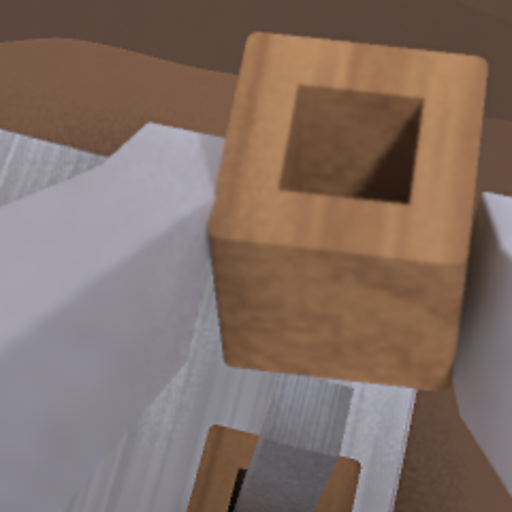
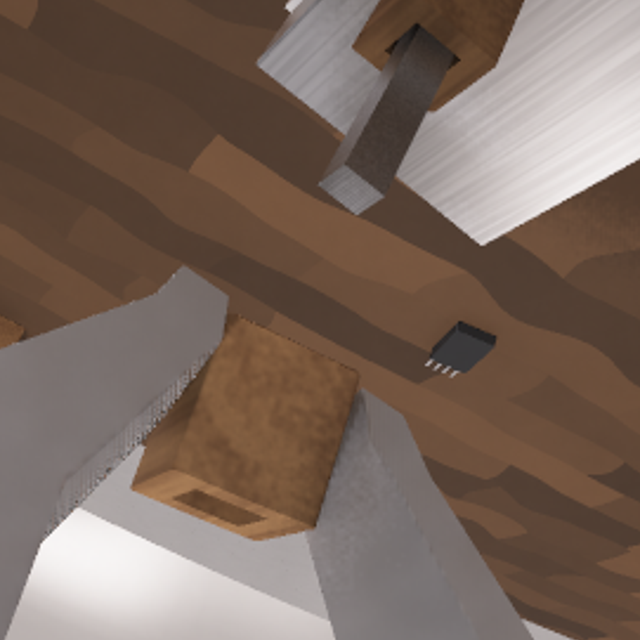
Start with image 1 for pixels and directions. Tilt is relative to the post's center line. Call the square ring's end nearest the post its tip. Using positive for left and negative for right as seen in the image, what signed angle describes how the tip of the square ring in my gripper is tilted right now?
-10°
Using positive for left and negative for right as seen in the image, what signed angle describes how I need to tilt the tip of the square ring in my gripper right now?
10°
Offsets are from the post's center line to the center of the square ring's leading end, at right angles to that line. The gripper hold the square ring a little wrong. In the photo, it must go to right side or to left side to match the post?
Right side
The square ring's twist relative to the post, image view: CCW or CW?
CCW
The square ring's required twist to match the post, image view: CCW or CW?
CW
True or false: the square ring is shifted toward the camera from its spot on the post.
True
